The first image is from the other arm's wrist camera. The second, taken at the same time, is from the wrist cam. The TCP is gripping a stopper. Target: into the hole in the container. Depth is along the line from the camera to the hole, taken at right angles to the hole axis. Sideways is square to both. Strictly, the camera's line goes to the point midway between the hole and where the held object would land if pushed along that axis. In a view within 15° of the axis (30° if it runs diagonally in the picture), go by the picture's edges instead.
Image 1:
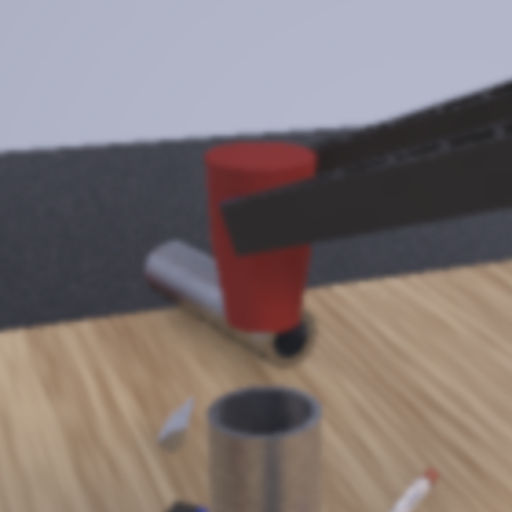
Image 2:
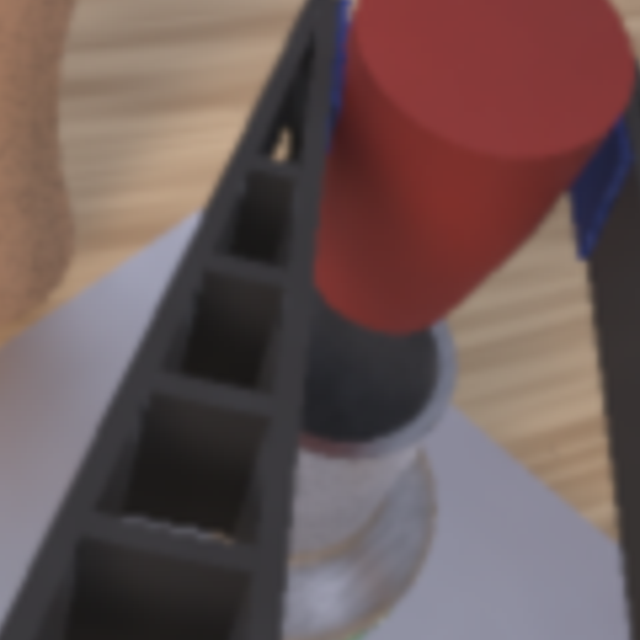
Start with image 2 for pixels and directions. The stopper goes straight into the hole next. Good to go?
Yes. It's lined up and straight, so guide it straight in.
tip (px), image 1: [263, 318]
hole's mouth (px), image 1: [264, 411]
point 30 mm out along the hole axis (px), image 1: [262, 304]
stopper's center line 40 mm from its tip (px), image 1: [260, 163]
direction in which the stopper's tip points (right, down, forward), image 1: [-0.04, 0.93, 0.37]
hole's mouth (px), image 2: [343, 353]
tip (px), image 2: [389, 259]
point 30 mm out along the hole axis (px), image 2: [398, 242]
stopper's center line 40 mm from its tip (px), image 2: [491, 48]
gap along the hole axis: 26 mm
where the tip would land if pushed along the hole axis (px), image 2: [342, 353]
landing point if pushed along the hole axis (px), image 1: [265, 411]
